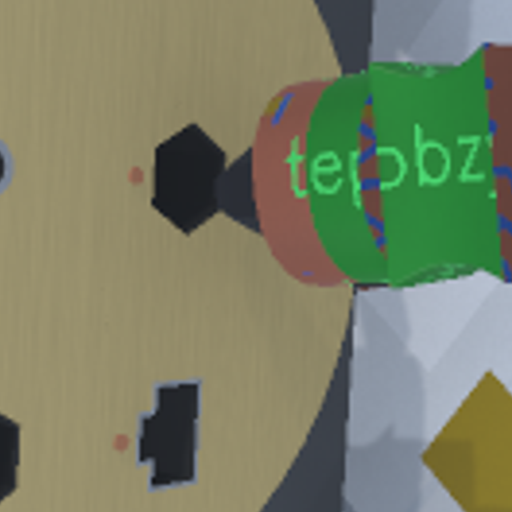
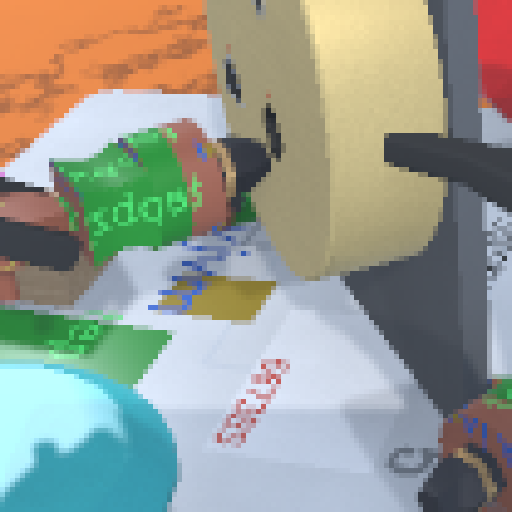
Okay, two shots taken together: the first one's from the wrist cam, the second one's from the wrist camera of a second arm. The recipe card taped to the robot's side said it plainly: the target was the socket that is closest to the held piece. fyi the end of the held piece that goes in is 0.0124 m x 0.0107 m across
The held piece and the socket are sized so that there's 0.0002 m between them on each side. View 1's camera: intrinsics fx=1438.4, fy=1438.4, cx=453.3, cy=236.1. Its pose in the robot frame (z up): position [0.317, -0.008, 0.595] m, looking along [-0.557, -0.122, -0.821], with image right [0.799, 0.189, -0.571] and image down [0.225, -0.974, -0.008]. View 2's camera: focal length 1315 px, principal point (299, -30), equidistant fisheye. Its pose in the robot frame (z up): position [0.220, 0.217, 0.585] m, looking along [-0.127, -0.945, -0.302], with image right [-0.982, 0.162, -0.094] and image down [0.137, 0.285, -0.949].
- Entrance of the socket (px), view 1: (190, 178)
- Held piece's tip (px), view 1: (233, 193)
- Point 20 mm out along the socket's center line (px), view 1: (319, 187)
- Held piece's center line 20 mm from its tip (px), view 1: (364, 179)
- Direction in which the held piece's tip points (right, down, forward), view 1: [-0.83, 0.06, 0.56]
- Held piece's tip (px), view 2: (264, 155)
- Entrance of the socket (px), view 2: (272, 133)
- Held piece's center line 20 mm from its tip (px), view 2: (175, 182)
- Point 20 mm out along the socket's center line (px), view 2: (178, 153)
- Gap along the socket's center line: 2 mm
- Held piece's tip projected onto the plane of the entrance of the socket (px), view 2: (273, 153)
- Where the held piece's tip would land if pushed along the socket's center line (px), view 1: (221, 192)

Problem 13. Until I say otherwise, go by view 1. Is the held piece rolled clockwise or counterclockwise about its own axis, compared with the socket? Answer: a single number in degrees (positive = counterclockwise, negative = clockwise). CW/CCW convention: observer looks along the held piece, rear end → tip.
+5

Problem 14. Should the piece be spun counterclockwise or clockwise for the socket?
Clockwise

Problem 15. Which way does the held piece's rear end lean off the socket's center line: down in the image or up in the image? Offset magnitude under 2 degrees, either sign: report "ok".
Up

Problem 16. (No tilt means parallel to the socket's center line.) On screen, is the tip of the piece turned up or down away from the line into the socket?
down

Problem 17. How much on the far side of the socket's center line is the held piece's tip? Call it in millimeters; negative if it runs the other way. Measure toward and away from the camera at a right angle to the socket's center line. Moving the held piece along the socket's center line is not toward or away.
+5

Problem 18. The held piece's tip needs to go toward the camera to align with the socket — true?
Yes
